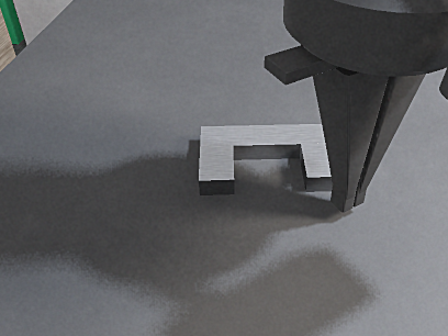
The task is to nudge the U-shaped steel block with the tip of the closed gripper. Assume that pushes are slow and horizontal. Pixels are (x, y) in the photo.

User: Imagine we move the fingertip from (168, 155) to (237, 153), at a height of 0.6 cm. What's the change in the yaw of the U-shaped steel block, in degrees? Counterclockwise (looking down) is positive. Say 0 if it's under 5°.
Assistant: 0
